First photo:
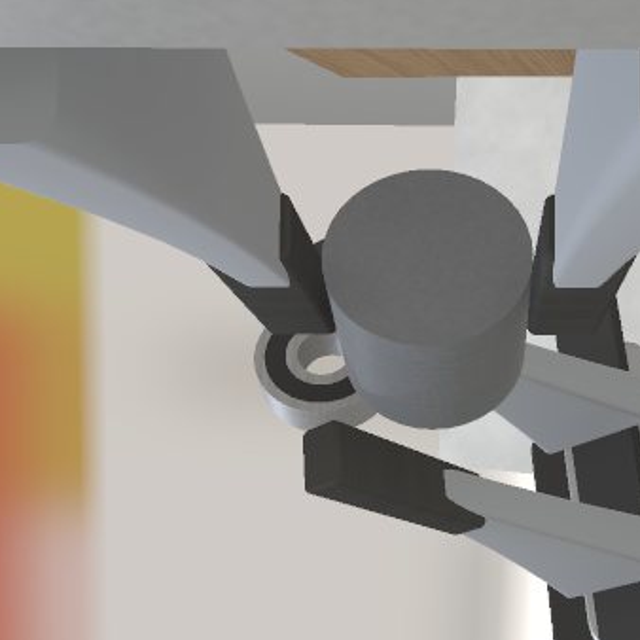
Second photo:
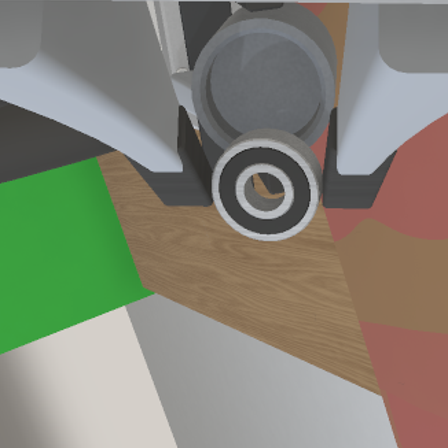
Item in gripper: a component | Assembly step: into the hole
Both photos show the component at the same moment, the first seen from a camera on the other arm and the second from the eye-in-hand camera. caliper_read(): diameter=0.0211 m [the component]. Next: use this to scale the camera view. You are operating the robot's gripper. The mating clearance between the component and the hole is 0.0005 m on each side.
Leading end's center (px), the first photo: (323, 352)
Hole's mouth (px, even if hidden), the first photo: (434, 347)
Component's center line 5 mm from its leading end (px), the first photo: (328, 371)
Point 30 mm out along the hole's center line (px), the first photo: (440, 432)
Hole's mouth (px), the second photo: (262, 94)
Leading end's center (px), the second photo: (270, 180)
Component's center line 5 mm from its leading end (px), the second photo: (265, 189)
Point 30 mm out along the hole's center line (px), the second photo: (241, 146)
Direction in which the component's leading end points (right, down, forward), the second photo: [0.17, -0.49, 0.86]
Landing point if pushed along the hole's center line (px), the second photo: (271, 177)
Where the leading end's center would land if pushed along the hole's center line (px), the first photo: (322, 348)
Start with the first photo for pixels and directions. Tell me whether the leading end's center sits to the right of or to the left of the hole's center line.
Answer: Left
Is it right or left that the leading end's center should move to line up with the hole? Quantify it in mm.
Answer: Right, 17 mm
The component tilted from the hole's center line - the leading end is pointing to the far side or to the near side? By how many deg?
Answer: Far side, 6°
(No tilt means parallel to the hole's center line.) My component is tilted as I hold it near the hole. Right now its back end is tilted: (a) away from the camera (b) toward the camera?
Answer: b
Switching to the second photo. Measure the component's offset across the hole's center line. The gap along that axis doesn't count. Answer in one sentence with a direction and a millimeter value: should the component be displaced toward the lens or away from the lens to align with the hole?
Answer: It should be displaced 16 mm toward the lens.
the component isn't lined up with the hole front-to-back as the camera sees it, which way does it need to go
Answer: forward, toward the camera
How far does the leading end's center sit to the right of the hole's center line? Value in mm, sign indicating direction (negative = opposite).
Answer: +6
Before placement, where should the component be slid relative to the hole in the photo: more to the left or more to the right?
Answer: It should be slid more to the left.
